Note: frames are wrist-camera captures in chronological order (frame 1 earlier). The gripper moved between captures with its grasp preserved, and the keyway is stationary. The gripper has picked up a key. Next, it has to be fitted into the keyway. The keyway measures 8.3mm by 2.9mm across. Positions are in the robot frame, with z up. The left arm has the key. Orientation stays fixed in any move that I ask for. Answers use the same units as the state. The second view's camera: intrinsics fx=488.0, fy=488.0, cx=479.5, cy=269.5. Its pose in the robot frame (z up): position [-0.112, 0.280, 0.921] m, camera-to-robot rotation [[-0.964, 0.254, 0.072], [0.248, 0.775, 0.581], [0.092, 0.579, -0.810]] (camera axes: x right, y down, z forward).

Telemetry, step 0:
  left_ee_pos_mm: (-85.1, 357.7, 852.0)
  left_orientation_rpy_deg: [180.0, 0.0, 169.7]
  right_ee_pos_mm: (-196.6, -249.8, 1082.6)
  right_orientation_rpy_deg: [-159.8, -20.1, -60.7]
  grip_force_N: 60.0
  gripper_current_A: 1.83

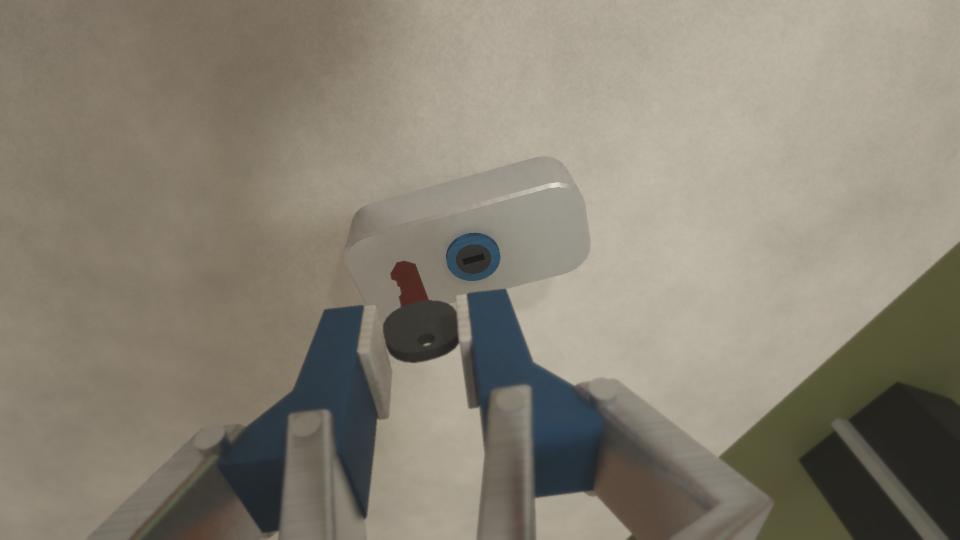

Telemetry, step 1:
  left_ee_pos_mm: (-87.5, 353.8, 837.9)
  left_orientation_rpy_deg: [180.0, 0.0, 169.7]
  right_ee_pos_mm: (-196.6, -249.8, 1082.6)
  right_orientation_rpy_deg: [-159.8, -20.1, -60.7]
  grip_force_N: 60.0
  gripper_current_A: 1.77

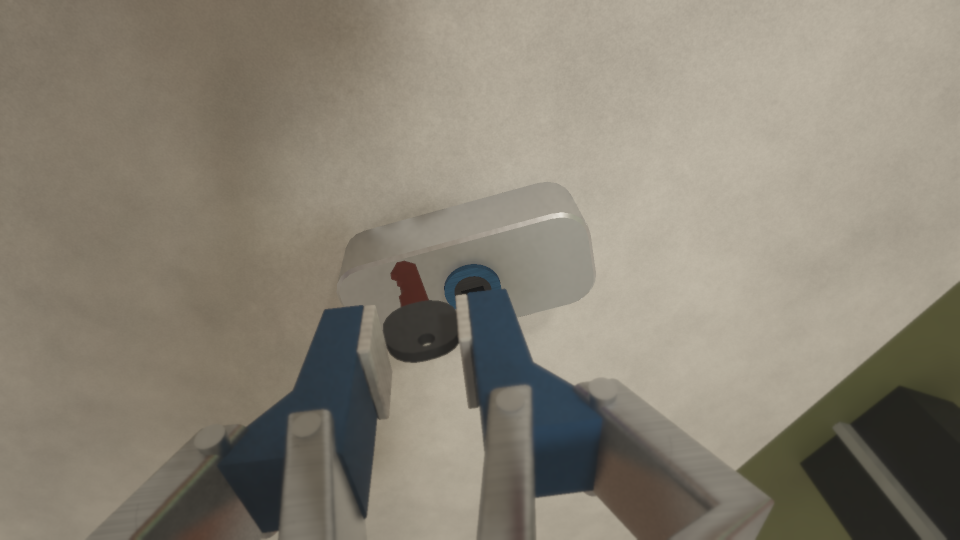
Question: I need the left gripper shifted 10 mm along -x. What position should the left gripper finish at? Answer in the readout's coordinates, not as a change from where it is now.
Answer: (-97.5, 353.8, 837.9)
